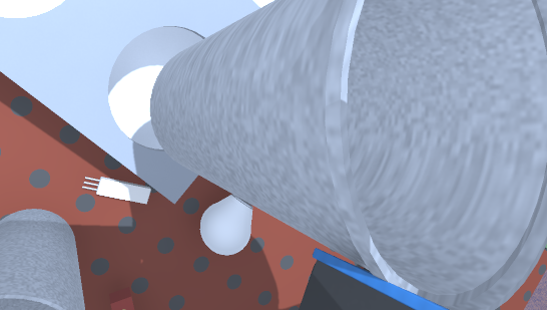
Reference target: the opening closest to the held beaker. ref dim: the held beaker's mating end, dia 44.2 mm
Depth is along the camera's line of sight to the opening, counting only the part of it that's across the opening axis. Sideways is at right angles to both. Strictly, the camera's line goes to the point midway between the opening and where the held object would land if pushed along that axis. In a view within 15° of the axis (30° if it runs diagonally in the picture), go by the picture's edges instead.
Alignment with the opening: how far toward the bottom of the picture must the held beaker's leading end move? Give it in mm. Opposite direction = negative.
-0.8

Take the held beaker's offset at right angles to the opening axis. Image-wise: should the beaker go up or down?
Up

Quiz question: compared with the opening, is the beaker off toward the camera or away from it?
Away from it

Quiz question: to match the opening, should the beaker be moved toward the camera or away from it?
Toward it

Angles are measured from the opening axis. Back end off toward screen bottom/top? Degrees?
Toward screen top, 11°

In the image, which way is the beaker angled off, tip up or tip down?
Tip down
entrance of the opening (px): [171, 90]
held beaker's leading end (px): [208, 108]
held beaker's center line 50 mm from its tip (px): [322, 108]
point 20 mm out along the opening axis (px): [188, 97]
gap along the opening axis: 33.7 mm
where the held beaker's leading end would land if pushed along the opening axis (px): [176, 94]
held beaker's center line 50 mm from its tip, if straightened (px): [305, 148]
